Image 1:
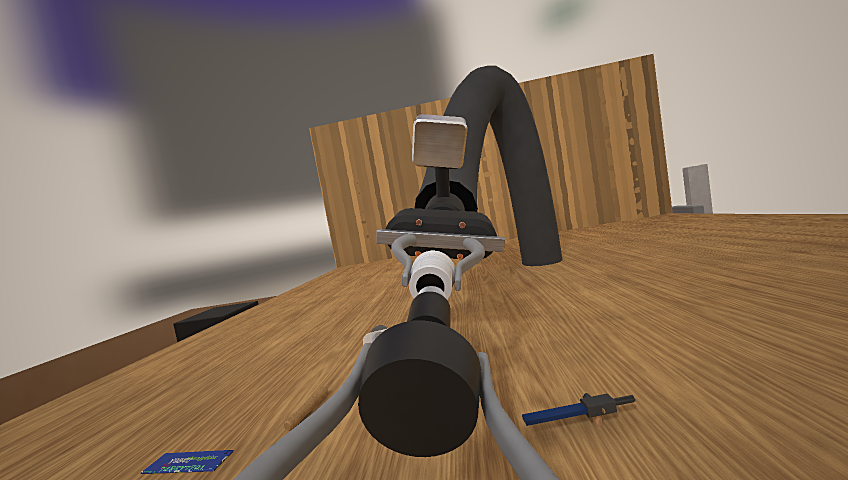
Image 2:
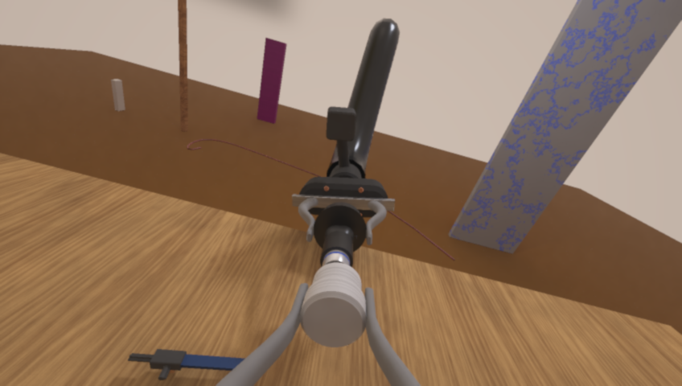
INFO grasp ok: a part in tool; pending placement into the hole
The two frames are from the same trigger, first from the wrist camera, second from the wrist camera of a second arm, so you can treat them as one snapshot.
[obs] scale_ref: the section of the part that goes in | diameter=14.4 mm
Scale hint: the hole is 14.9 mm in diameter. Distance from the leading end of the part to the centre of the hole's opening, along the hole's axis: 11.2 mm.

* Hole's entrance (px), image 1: [430, 287]
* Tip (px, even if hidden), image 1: [431, 299]
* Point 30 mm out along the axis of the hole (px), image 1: [424, 316]
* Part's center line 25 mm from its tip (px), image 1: [428, 326]
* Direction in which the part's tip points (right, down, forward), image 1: [0.08, -0.27, 0.96]
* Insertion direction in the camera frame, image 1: [0.10, -0.27, 0.96]
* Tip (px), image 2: [335, 272]
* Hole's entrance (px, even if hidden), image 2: [337, 284]
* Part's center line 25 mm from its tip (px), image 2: [337, 249]
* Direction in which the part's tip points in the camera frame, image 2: [-0.04, 0.26, -0.97]
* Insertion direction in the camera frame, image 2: [-0.06, 0.25, -0.97]
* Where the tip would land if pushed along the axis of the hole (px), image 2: [333, 286]
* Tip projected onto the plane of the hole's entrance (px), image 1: [433, 289]

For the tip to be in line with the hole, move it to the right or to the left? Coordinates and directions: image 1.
Left

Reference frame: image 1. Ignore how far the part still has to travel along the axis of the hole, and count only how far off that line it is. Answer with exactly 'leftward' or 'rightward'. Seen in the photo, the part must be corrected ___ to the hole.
leftward

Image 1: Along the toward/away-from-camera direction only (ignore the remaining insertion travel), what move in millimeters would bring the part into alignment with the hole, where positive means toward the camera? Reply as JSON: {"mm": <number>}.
{"mm": 0.9}

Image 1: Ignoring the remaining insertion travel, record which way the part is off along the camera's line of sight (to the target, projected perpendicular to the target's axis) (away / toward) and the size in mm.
Away, 0.9 mm

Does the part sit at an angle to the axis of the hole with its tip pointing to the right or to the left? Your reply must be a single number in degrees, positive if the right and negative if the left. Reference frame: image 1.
-1

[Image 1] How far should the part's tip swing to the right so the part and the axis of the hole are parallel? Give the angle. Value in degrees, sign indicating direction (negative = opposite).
1

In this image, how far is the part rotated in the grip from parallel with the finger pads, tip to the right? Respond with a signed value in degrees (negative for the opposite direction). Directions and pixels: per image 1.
0

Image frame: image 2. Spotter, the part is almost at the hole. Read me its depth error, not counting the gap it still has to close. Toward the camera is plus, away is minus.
-1.2 mm
